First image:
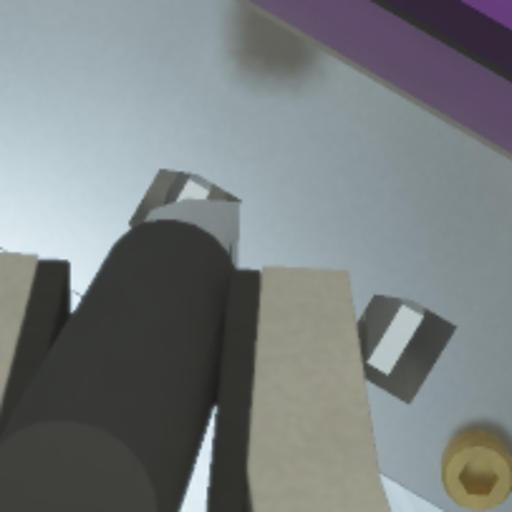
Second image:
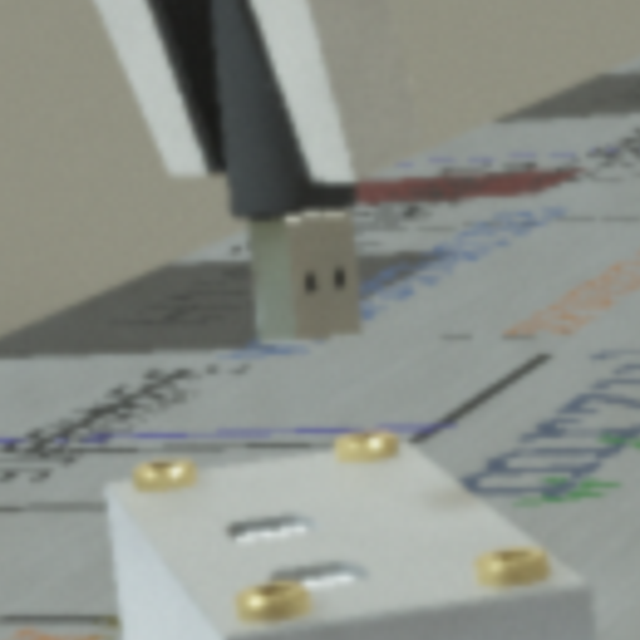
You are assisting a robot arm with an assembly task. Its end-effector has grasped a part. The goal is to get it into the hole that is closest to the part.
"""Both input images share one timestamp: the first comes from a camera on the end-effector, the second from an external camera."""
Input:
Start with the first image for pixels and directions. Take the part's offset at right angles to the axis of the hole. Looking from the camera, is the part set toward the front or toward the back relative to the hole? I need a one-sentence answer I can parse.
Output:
It is set toward the front.
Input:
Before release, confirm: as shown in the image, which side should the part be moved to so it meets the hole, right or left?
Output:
Left
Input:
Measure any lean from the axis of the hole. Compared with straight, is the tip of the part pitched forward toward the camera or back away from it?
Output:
The tip is pitched back away from the camera.
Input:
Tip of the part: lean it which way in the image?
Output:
Left
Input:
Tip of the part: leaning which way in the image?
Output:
Right
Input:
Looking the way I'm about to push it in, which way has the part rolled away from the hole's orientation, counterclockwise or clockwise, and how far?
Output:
Counterclockwise, 28°.
